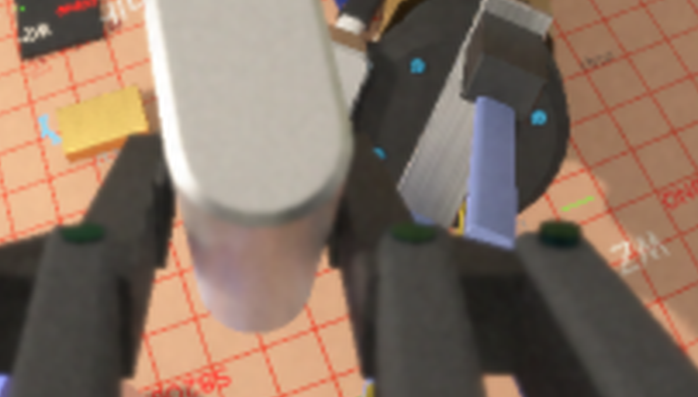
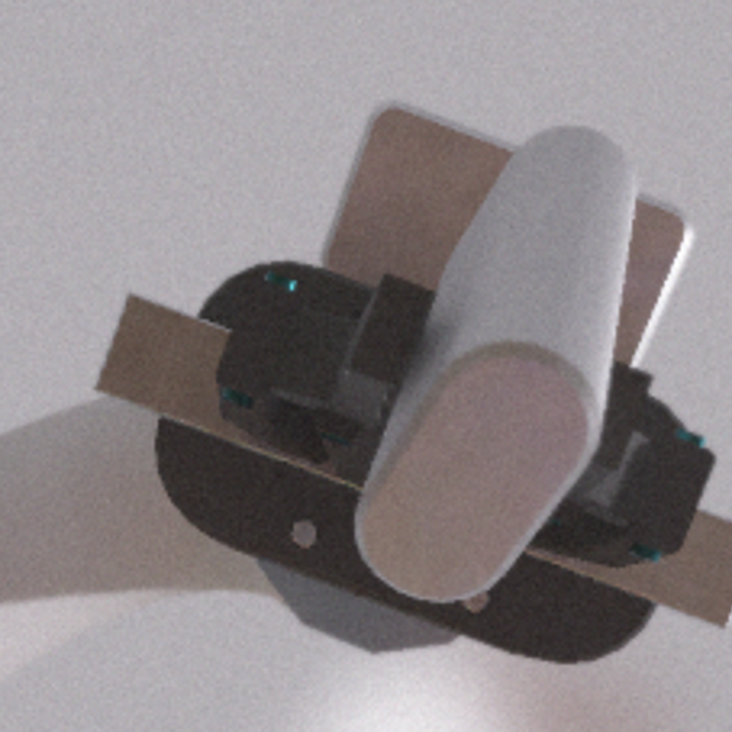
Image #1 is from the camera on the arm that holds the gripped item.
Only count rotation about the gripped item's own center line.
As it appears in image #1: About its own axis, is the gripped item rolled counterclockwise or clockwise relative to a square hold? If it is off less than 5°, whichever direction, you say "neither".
Counterclockwise
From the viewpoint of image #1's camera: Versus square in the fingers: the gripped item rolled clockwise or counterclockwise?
Counterclockwise
